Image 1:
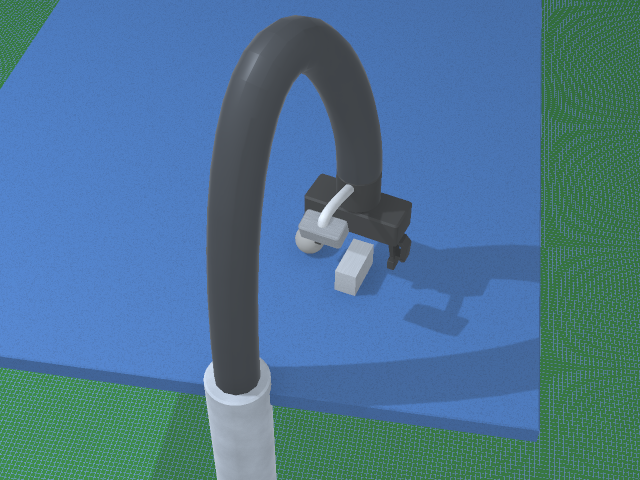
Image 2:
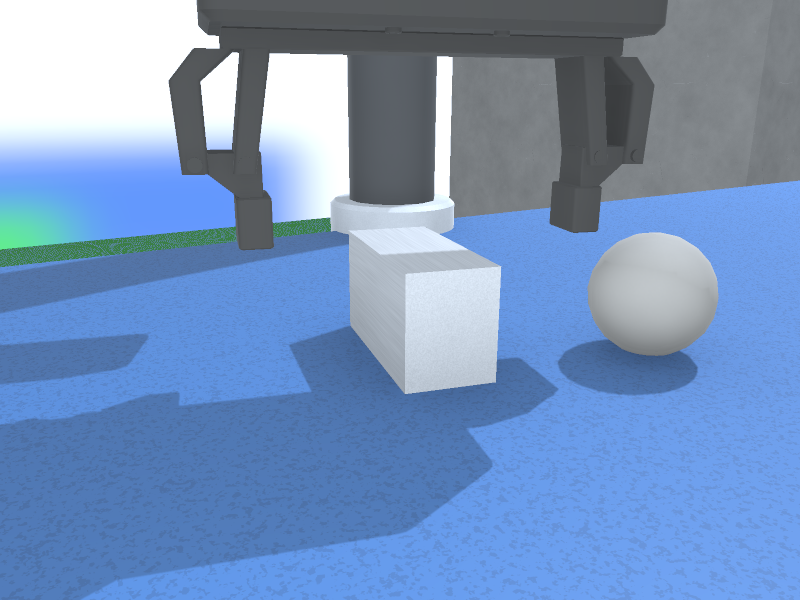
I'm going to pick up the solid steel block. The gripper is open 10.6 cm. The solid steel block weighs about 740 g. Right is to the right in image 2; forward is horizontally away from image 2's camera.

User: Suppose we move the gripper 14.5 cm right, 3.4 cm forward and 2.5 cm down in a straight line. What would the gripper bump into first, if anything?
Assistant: The ball
